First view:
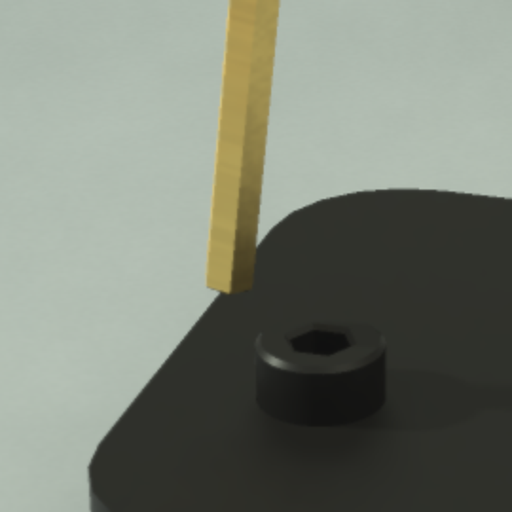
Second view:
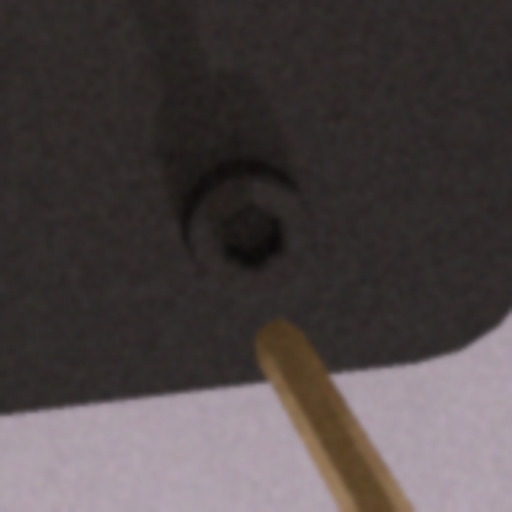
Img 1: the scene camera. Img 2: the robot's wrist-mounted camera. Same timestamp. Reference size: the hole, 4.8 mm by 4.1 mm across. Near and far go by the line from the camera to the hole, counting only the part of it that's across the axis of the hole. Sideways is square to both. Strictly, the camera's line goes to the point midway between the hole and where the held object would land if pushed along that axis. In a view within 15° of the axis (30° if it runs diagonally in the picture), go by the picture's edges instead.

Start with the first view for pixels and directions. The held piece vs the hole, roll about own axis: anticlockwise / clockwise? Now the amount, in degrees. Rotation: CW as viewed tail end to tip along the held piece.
clockwise, 8 deg
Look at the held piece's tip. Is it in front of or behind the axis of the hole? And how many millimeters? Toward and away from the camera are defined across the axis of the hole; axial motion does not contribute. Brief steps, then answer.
The first view: tip at (228, 284), hole at (320, 339)
The second view: tip at (278, 343), hole at (254, 239)
Let g be the gap along the axis, d the offset away from the first view's camera, and s the offset to the right in the first view
s ≈ -6.6 mm
In the first view it looks 4.0 mm out along the axis: 0.9 g + 0.44 d + 0.01 s = 4.0
In the second view it looks -2.0 mm across the axis (right is positive): -1.0 d + 0.02 s = -2.0
Solving: g = 3.6 mm, d = 1.9 mm
Final answer: behind, 1.9 mm
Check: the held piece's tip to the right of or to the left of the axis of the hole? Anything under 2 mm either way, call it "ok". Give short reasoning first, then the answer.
Tip at (228, 284), hole at (320, 339)
Gap along the axis ≈ 3.6 mm
Pushed straight in, it lands at (229, 329)
Its miss has a component of 90.2 px to the left
Scale that way ≈ 13.67 px/mm
Offset = 90.2 / 13.67 = 6.6 mm
Final answer: left
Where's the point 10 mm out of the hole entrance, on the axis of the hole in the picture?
(318, 211)
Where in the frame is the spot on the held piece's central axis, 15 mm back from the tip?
(245, 89)
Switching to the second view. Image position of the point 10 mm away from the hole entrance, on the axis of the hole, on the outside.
(277, 283)
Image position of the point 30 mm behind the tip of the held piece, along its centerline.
(346, 459)
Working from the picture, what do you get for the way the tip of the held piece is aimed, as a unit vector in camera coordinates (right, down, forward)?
[0.06, -0.03, 1.00]
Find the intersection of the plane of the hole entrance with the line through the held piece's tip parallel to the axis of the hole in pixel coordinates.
(269, 326)
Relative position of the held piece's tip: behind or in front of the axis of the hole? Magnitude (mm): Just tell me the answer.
behind, 6.6 mm
